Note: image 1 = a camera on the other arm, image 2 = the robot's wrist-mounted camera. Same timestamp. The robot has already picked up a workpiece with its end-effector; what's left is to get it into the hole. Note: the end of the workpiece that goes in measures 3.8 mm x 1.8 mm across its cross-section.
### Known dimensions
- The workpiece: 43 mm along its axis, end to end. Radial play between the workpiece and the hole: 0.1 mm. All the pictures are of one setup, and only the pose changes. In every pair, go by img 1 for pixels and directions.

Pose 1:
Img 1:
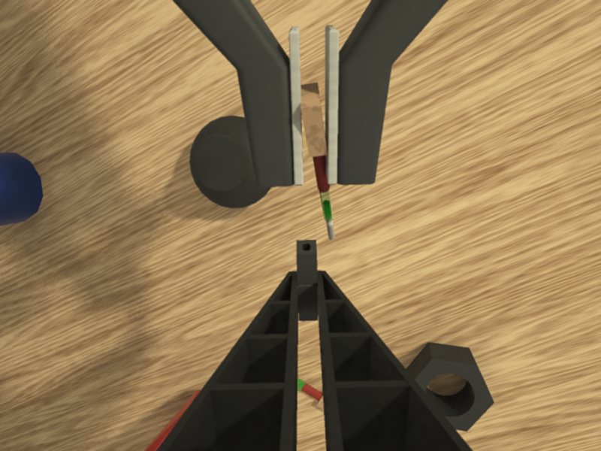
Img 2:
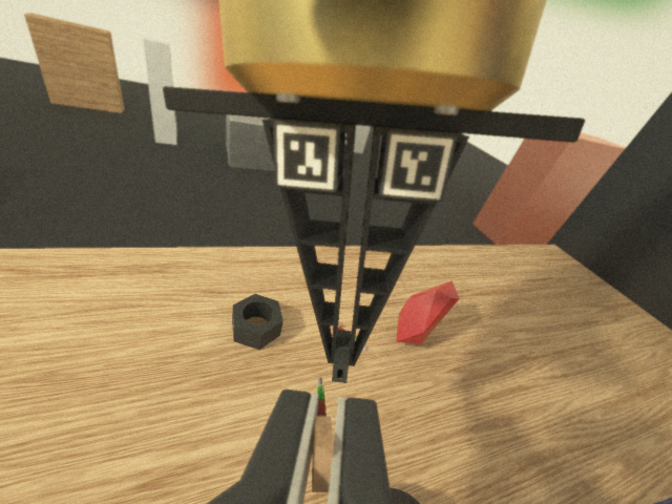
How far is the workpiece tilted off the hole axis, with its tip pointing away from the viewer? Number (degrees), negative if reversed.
18
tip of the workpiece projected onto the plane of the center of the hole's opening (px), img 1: x=331, y=240
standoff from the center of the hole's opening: 2 mm

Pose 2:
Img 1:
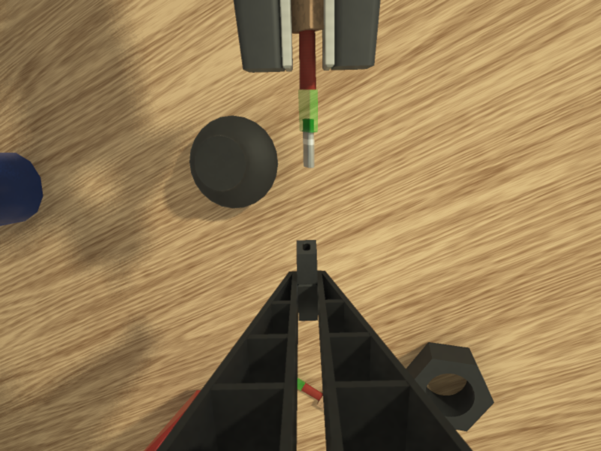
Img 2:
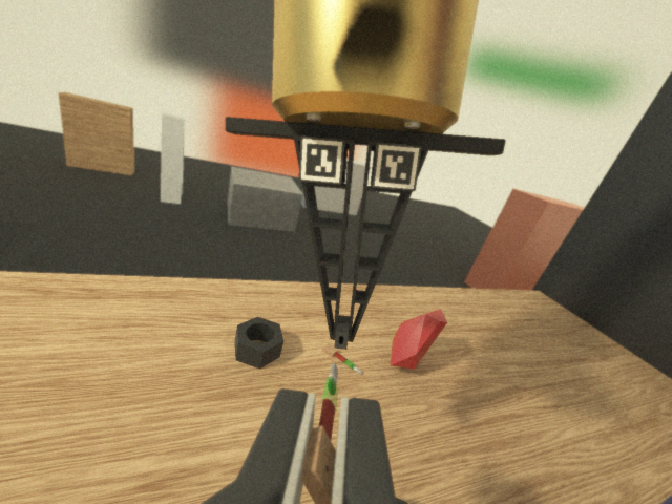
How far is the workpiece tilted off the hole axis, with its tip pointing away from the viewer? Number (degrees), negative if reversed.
-9
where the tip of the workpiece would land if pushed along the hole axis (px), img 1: x=310, y=244
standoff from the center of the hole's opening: 23 mm

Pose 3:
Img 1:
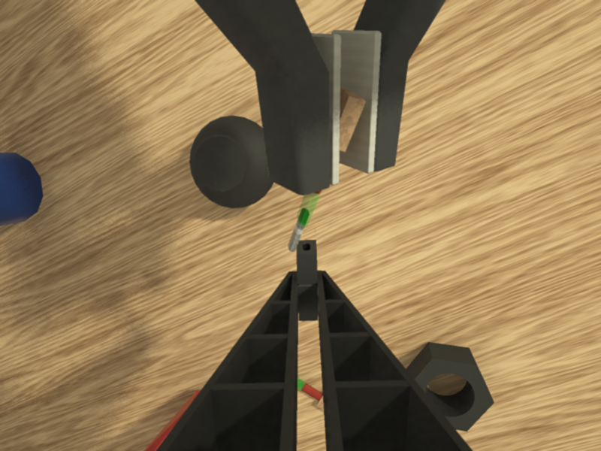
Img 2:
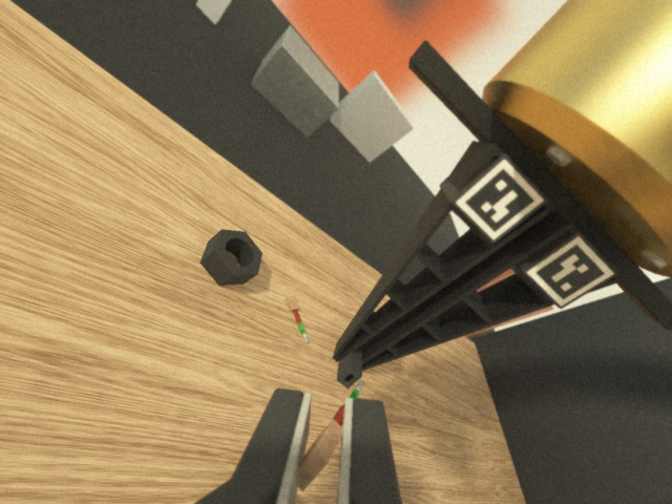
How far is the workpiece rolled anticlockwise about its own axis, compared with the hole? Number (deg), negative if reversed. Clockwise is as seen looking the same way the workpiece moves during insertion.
8
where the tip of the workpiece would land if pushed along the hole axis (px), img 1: x=291, y=249
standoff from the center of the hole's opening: 1 mm

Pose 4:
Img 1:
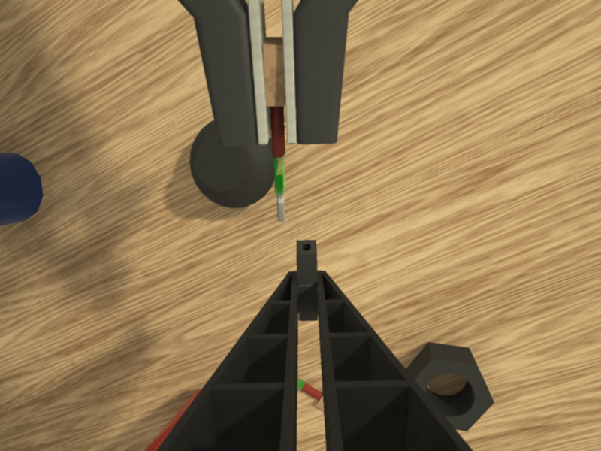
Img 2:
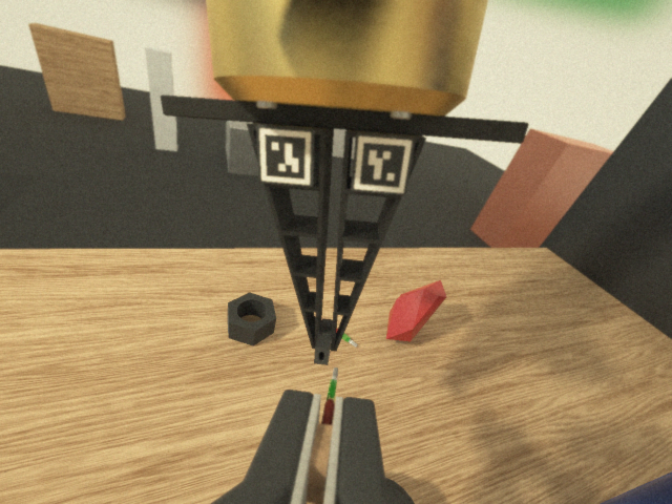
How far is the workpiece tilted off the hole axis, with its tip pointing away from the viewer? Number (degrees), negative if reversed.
6
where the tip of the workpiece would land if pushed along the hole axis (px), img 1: x=282, y=249
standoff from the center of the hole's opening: 10 mm
